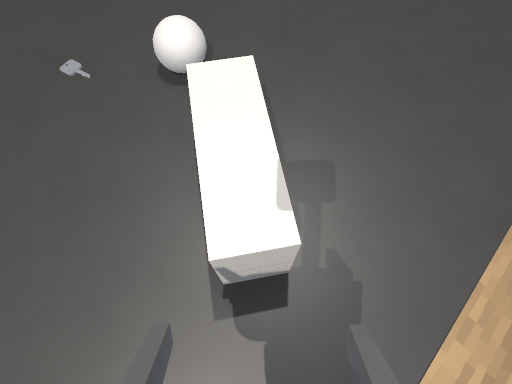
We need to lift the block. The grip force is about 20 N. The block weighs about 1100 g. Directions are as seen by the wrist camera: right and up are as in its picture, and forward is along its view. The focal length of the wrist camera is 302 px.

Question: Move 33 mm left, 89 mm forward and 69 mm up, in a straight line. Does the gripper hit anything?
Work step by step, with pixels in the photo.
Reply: Path of the gripper's tip: [258, 333] to [212, 182]
Height above the table: 161 mm to 111 mm
Nothing is in the way.
Answer: No
